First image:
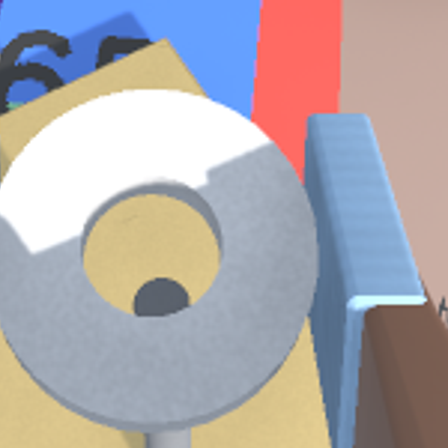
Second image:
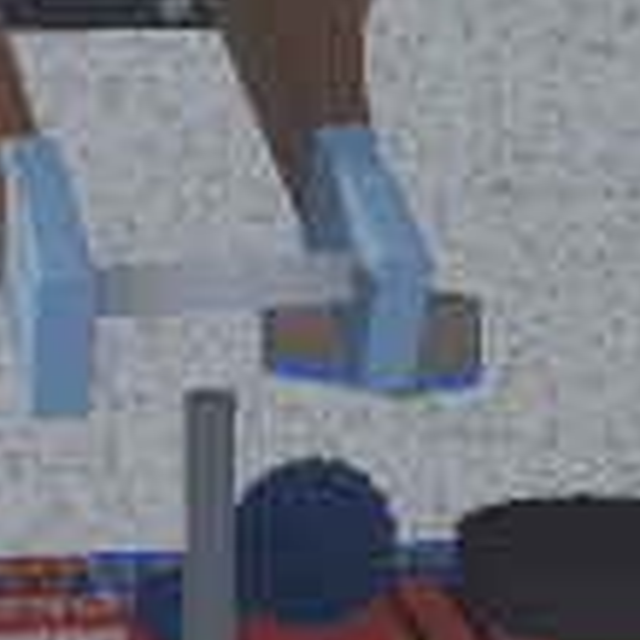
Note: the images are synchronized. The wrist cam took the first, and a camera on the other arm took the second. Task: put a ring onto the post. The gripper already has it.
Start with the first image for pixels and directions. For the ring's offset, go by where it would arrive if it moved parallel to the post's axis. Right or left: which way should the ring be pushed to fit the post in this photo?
It should be pushed to the right.
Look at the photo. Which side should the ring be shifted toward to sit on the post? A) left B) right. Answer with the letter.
B
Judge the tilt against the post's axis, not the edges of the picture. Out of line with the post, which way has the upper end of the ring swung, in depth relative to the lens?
Toward the lens
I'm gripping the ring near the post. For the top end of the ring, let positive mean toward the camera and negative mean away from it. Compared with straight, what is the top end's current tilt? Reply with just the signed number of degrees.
10
